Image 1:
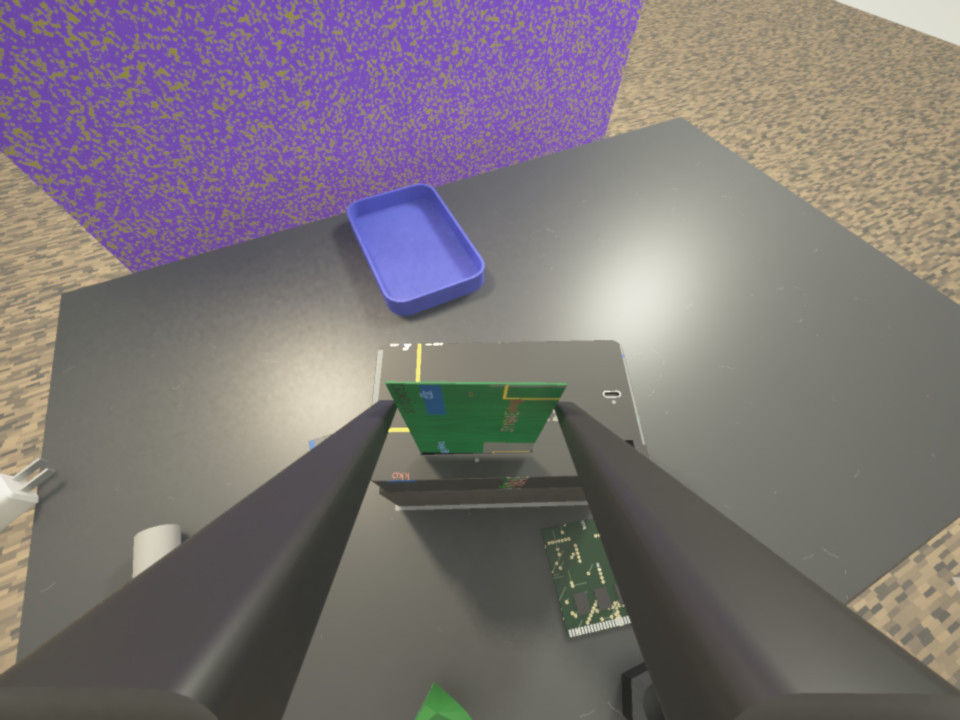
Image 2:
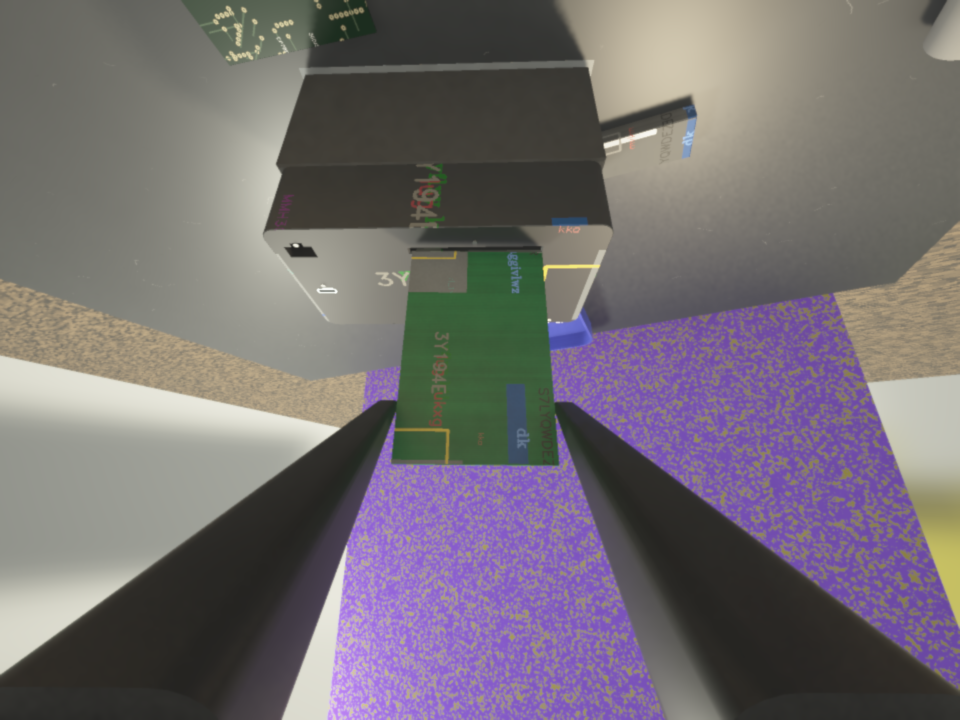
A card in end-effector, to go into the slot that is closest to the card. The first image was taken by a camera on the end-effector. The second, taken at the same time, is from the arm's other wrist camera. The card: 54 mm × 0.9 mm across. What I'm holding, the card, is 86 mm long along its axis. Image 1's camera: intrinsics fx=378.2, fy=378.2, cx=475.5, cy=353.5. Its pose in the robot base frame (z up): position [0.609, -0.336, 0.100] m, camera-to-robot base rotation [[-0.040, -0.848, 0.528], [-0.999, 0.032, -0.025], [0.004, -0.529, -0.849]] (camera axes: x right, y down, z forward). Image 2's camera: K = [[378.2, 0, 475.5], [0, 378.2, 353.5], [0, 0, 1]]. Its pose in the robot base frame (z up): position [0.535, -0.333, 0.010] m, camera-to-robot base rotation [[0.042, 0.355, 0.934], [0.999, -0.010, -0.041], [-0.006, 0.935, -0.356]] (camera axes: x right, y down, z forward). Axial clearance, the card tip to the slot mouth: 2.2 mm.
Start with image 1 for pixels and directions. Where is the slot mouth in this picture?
[476, 450]

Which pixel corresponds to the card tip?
[474, 452]

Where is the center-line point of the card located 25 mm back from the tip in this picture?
[475, 438]

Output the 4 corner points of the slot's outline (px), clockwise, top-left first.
[421, 449], [531, 446], [531, 451], [421, 454]

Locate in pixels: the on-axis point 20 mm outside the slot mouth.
[476, 440]

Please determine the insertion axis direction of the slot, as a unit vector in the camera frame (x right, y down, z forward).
[-0.01, 0.47, 0.88]

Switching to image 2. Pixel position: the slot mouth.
[475, 250]

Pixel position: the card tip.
[477, 252]

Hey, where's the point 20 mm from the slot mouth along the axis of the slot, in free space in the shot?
[474, 289]

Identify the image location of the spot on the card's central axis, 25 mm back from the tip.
[476, 303]

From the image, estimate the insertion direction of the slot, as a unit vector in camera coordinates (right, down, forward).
[0.01, -0.91, 0.42]

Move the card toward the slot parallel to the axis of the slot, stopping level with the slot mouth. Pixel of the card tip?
[477, 248]

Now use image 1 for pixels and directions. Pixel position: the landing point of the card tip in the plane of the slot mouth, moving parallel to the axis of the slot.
[474, 453]

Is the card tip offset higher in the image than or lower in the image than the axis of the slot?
Lower

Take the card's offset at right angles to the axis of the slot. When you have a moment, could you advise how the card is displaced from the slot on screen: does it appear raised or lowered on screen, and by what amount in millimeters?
Lowered, 1 mm

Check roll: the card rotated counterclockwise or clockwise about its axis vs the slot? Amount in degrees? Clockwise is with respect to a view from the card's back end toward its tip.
2° clockwise

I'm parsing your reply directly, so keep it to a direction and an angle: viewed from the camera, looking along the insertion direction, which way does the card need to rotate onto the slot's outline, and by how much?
counterclockwise 2°
